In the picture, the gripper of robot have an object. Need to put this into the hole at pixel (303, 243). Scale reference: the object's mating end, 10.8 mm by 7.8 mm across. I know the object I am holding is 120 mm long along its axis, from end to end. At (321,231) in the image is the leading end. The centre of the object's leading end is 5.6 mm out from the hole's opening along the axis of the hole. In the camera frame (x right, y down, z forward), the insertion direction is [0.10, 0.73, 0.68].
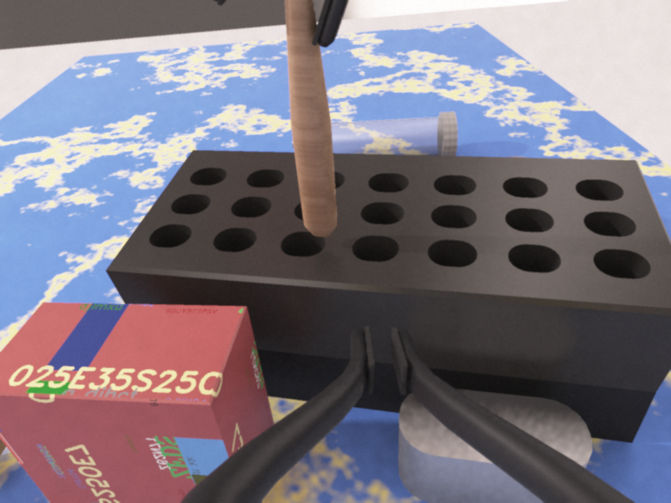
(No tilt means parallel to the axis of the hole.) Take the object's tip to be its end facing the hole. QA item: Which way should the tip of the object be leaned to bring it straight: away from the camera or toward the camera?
The tip should be leaned 6° toward the camera.
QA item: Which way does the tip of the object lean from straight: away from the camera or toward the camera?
The tip leans 6° away from the camera.
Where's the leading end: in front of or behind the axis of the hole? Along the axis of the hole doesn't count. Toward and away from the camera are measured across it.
in front
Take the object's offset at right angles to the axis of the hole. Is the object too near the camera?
Yes
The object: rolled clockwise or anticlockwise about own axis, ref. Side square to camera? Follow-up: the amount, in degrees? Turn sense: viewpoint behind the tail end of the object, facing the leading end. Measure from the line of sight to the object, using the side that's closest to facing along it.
clockwise, 16°
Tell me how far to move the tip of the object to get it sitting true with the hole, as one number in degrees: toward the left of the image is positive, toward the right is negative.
-2°
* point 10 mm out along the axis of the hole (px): (298,220)
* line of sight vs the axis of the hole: 49°
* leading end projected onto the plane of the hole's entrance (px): (323,244)
